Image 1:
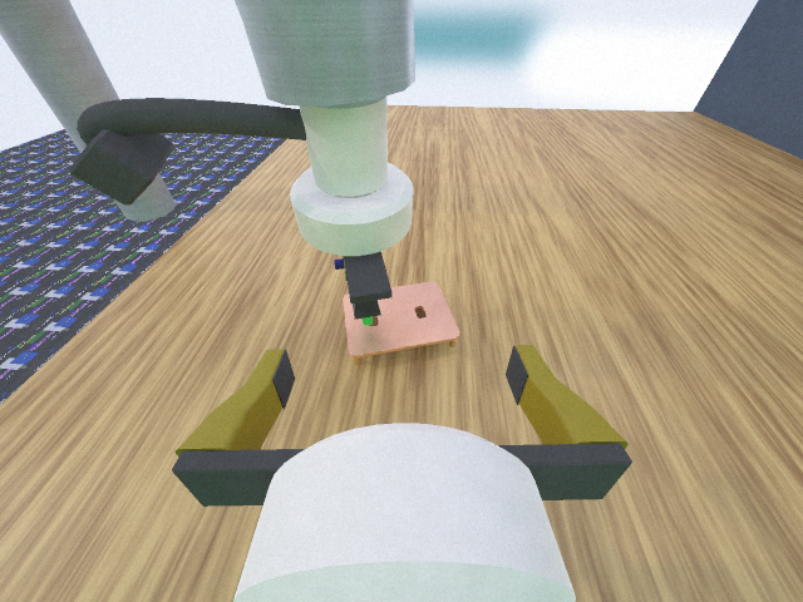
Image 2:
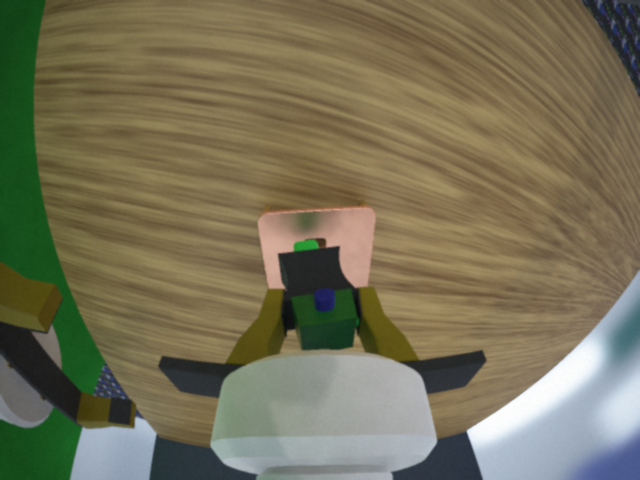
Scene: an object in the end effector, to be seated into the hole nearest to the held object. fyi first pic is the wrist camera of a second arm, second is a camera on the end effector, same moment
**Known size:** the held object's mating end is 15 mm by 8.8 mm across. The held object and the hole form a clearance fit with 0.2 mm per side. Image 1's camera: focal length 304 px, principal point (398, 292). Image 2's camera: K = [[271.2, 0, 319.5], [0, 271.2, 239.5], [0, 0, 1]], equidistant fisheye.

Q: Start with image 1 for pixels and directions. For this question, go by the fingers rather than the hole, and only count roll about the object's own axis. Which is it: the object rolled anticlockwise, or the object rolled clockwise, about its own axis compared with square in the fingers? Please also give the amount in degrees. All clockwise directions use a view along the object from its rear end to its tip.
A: 0°

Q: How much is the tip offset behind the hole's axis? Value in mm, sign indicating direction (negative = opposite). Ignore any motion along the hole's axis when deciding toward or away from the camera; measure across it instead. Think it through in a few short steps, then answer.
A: Image 1: tip at (367, 319), hole at (372, 319)
Image 2: tip at (305, 246), hole at (315, 244)
Let g be the gap along the axis, d the offset away from image 1's camera, and s the offset to the right in image 1
s ≈ -5.0 mm
In image 1 it looks 0.8 mm out along the axis: 0.66 g + 0.75 d + 0.01 s = 0.8
In image 2 it looks -6.2 mm across the axis (right is positive): 0.99 d - 0.15 s = -6.2
Solving: g = 9.3 mm, d = -7.0 mm
Answer: -7.0

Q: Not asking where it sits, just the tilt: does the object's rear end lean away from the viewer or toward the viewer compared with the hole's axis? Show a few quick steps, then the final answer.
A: If it were straight, the object would be seen about 41° from end-on
It's seen about 47° from end-on
Its rear end leans 47 - 41 = 6° away from the viewer, so its tip points toward the viewer
Answer: away
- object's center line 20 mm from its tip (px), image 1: (365, 302)
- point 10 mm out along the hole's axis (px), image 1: (372, 312)
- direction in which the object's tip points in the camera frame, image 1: [0.02, 0.78, 0.63]
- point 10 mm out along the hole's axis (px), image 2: (316, 253)
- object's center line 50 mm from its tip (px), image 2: (320, 305)
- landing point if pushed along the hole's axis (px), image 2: (304, 237)
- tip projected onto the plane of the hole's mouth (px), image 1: (367, 326)

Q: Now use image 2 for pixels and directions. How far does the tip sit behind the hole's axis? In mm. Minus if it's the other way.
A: -5.8
